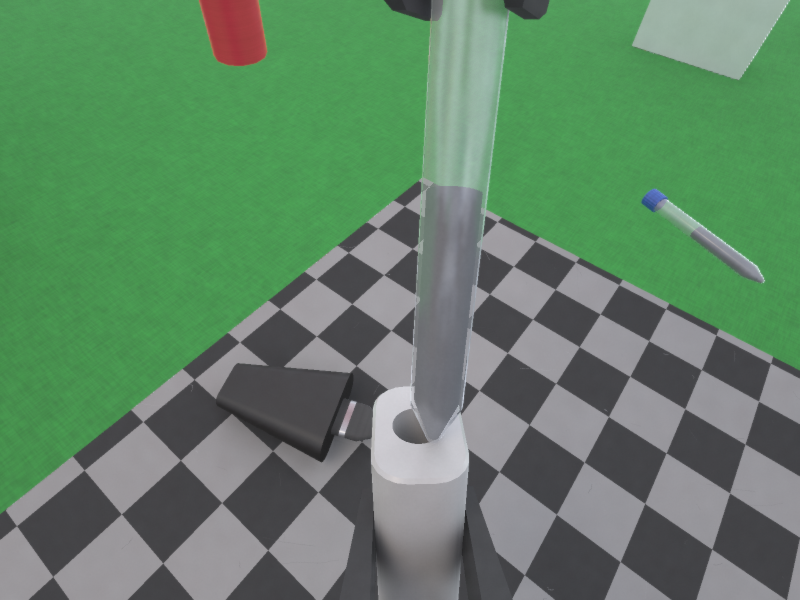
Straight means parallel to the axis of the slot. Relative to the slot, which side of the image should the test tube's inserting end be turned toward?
Right

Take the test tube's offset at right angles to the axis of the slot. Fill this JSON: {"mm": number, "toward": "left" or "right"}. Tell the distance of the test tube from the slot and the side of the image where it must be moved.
{"mm": 4, "toward": "left"}

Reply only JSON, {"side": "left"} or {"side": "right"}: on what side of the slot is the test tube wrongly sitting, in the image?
{"side": "right"}

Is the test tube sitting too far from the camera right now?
No

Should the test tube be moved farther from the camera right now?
Yes
